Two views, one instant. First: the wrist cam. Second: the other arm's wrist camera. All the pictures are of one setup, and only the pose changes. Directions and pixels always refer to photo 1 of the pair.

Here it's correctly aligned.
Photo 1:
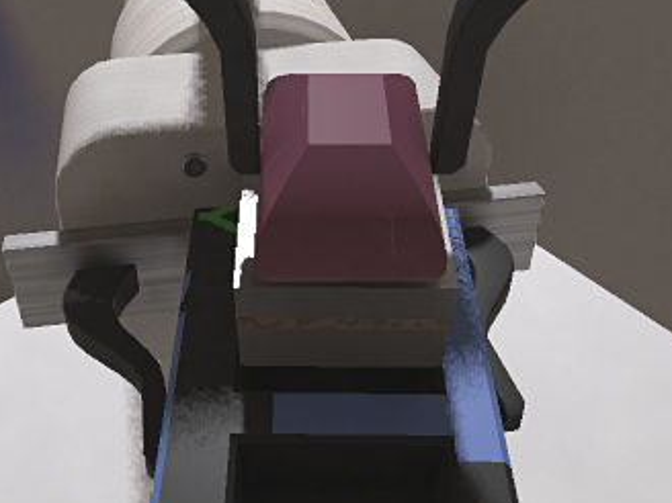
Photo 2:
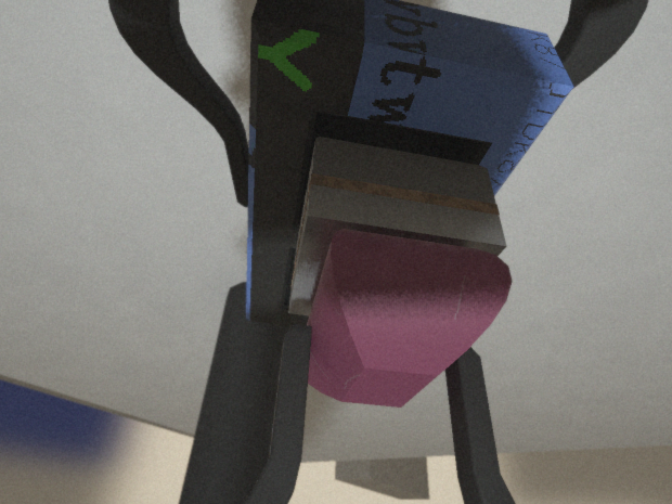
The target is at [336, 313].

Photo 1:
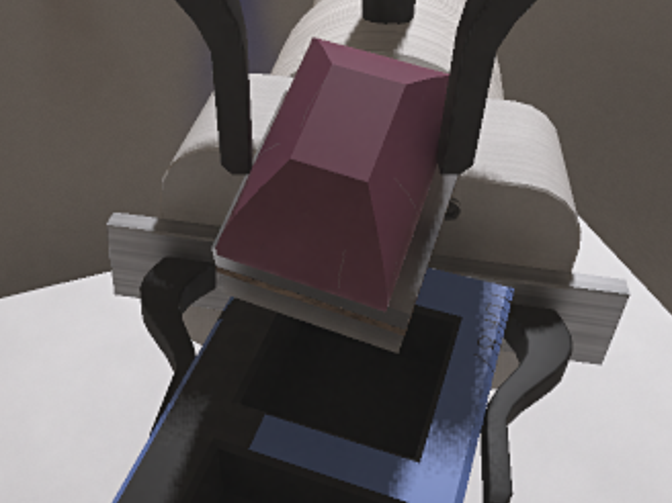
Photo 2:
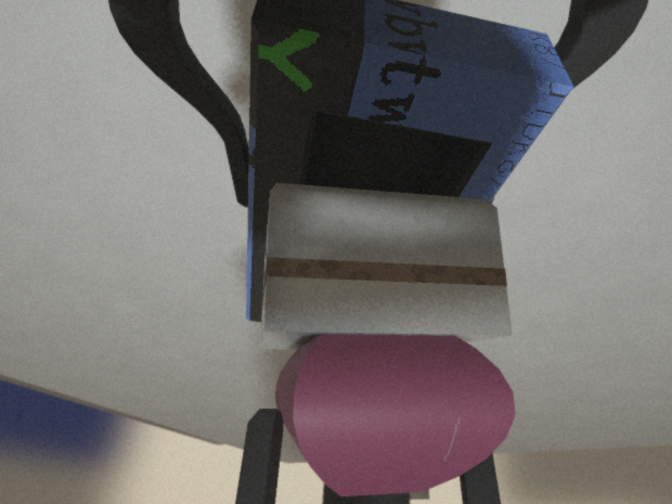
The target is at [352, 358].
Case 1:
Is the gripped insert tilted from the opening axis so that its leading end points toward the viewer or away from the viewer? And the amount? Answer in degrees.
away, 19°
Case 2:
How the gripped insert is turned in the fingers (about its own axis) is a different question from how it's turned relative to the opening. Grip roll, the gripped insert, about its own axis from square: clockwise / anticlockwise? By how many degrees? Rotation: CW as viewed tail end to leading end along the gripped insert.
clockwise, 20°
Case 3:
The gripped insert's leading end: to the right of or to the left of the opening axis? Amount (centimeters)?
left, 0.33 cm

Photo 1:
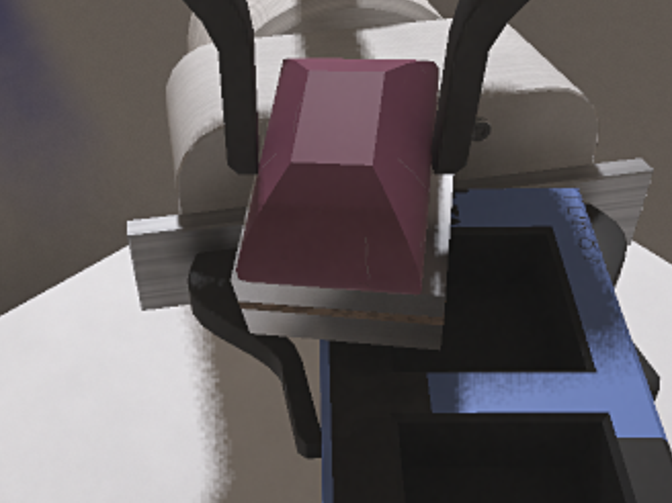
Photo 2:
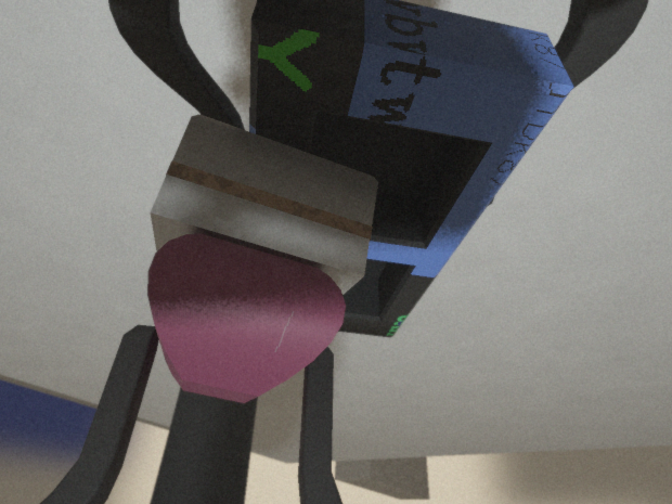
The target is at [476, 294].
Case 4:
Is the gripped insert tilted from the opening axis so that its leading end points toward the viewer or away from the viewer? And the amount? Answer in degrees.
away, 11°
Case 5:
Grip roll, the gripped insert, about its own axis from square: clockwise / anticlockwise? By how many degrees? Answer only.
clockwise, 8°
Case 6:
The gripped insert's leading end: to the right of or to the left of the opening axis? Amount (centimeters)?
left, 1.98 cm

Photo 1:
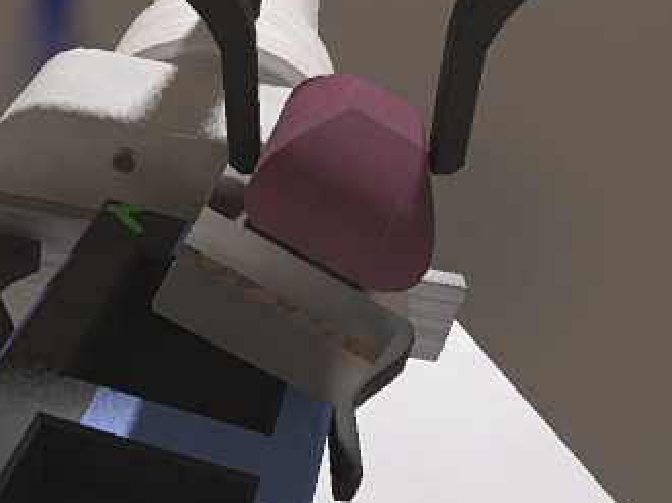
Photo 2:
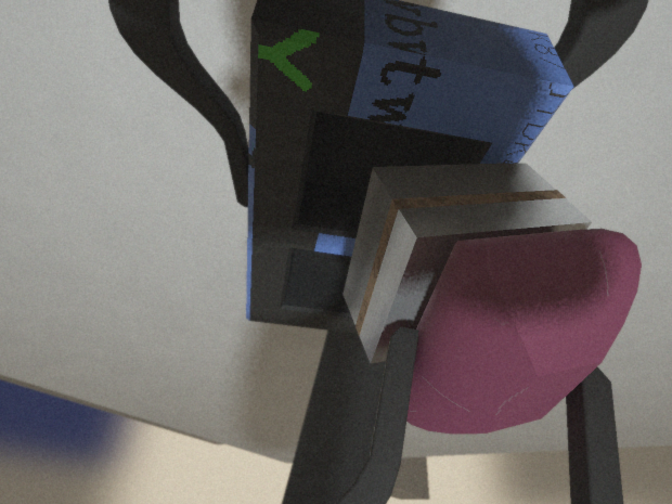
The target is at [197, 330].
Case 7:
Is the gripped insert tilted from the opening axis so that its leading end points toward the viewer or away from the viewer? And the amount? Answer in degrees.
toward, 10°
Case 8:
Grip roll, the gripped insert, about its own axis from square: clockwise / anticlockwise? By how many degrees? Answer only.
clockwise, 7°
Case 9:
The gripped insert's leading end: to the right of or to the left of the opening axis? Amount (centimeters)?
right, 0.85 cm

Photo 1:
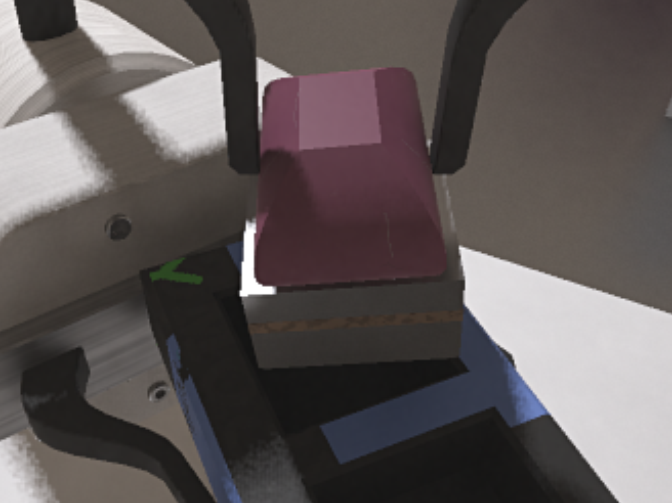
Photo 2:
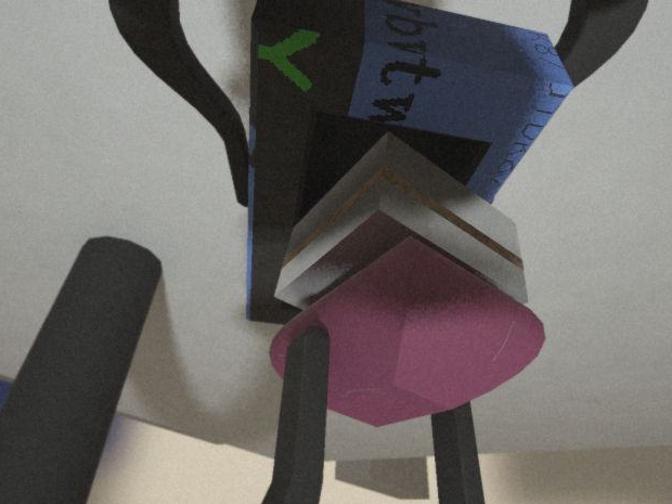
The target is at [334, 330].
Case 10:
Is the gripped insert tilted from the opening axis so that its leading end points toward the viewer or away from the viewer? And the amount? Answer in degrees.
away, 2°
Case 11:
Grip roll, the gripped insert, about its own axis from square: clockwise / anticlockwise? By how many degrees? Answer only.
0°
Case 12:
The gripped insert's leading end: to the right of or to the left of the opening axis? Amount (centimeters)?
right, 0.27 cm
